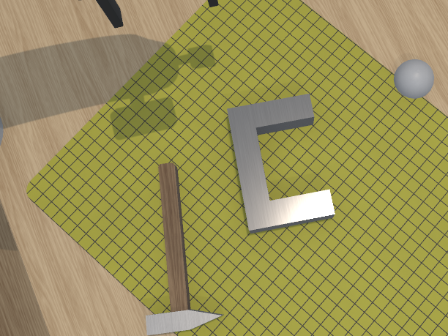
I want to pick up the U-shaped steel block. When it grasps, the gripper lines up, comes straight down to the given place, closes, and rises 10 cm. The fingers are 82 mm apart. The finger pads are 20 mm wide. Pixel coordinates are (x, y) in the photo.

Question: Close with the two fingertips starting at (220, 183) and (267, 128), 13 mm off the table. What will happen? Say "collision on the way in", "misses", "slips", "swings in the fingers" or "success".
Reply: collision on the way in
